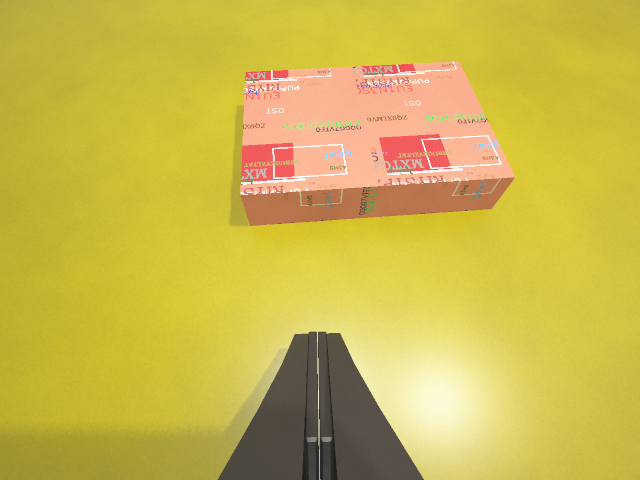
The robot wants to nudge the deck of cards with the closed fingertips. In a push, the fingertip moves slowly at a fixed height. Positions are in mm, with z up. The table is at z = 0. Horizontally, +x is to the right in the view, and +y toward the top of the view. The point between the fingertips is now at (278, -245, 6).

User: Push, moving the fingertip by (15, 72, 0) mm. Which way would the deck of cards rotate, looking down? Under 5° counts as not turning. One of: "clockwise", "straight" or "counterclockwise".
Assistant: straight
